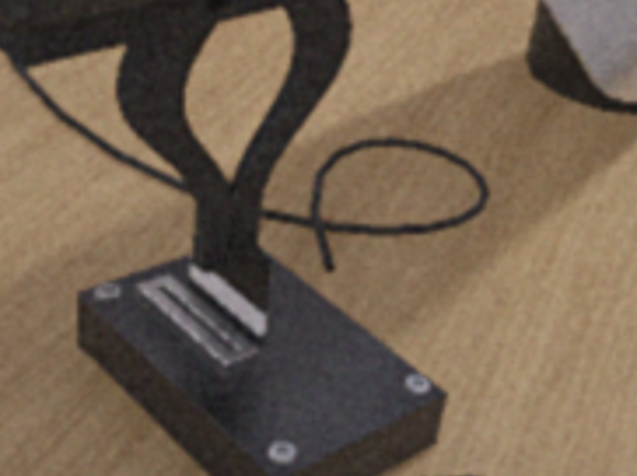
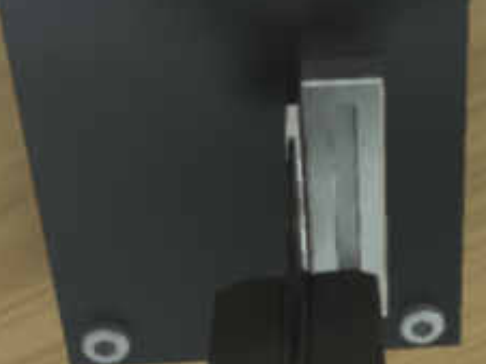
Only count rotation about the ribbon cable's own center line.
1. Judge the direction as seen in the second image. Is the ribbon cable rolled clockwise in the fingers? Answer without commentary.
yes

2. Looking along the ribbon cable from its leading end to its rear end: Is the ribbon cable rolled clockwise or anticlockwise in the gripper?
anticlockwise

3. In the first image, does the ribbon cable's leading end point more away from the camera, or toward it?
away

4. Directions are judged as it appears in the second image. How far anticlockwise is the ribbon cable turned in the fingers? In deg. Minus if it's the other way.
-4

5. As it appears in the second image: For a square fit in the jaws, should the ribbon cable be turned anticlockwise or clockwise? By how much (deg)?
anticlockwise, 4°
